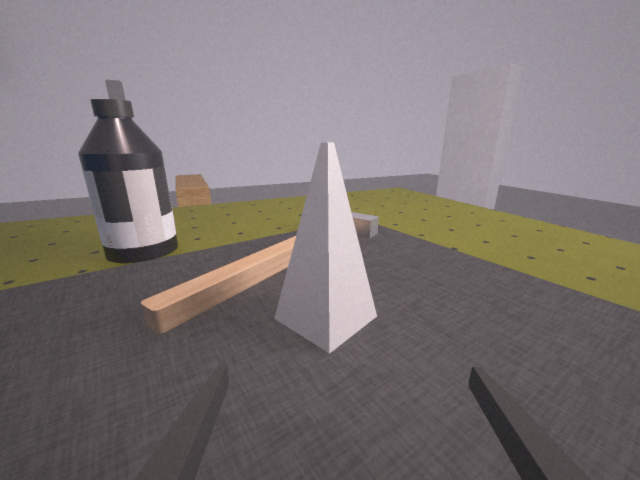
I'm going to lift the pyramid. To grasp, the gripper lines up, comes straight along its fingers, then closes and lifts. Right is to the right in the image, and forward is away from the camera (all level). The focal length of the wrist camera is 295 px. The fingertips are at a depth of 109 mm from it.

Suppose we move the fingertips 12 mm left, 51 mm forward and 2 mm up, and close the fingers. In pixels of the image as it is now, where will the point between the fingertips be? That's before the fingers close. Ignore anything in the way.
(317, 297)

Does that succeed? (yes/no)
no

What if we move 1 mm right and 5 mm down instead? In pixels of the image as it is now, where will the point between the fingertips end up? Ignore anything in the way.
(349, 385)

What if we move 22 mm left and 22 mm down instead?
(290, 419)

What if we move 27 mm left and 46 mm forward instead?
(287, 305)

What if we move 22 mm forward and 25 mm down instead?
(342, 381)
